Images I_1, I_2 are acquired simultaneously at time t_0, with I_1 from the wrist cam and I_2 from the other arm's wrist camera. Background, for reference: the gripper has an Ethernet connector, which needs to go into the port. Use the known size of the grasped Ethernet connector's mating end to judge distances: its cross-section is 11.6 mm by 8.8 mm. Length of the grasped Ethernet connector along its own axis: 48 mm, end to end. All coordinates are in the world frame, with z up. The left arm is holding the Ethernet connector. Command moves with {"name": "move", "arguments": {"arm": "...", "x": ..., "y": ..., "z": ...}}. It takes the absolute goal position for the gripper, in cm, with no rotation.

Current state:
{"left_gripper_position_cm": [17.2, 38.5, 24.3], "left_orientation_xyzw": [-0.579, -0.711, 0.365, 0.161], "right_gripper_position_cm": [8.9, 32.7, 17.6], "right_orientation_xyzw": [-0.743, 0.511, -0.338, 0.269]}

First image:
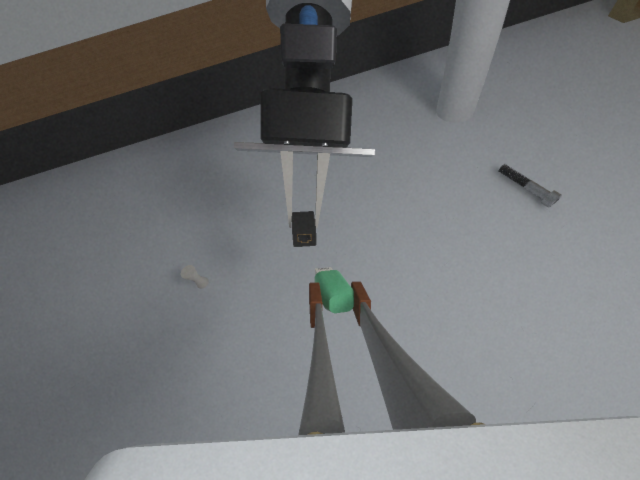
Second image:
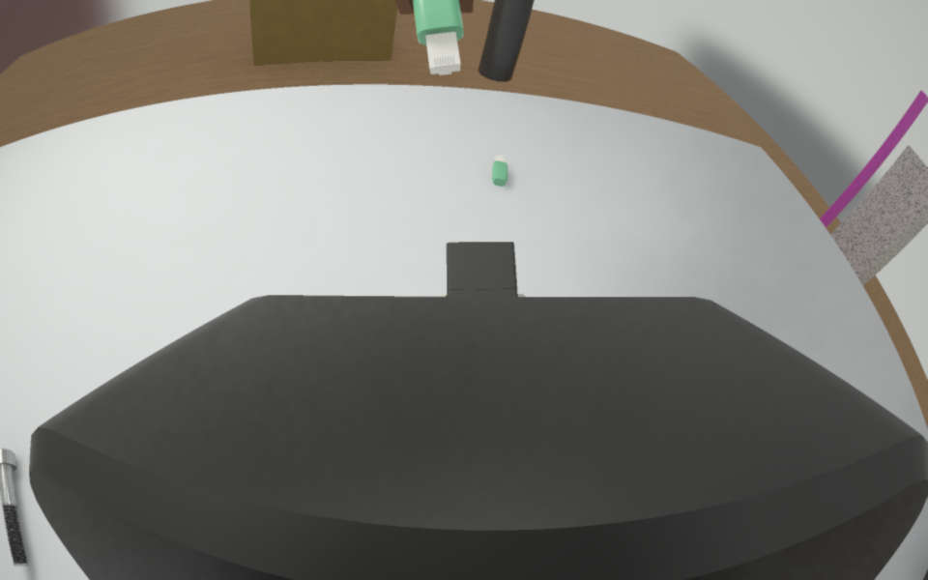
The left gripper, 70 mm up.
{"name": "move", "arguments": {"arm": "left", "x": 17.2, "y": 38.5, "z": 31.3}}
